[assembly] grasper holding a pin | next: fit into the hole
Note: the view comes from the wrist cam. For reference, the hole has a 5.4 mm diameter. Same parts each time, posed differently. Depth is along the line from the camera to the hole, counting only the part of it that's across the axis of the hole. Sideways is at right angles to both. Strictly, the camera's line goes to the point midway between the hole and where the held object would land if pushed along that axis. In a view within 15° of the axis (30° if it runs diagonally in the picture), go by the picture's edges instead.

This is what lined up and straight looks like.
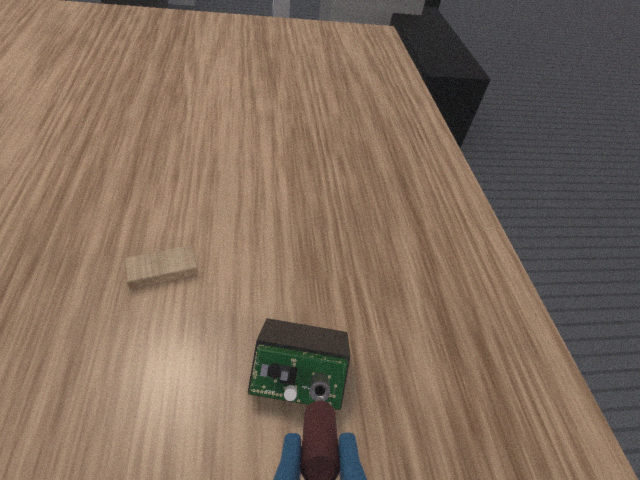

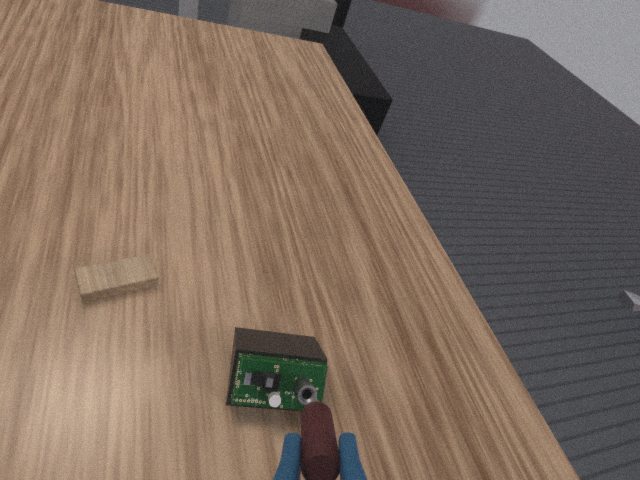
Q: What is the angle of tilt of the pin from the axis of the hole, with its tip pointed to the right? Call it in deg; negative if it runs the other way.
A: 10

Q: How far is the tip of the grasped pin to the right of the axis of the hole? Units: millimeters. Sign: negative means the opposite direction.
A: 2
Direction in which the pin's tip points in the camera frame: [-0.04, 0.01, 1.00]

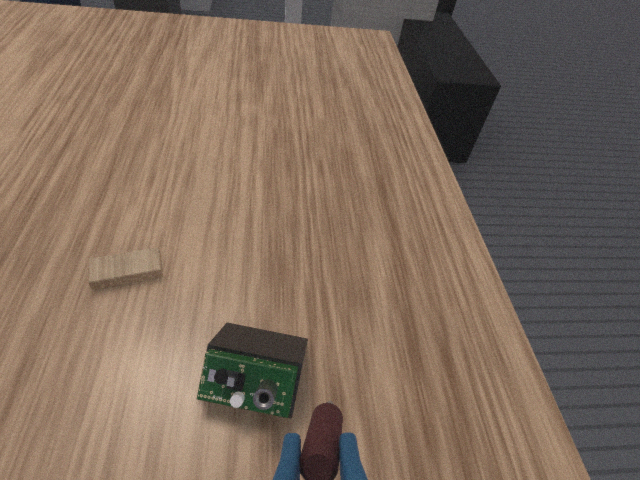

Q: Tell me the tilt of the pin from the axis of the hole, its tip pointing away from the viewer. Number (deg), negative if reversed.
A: 0

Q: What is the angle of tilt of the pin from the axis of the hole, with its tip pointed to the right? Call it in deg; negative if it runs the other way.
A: 4

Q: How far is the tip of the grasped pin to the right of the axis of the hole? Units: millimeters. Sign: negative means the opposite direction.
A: 33
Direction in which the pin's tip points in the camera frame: [0.09, 0.03, 1.00]
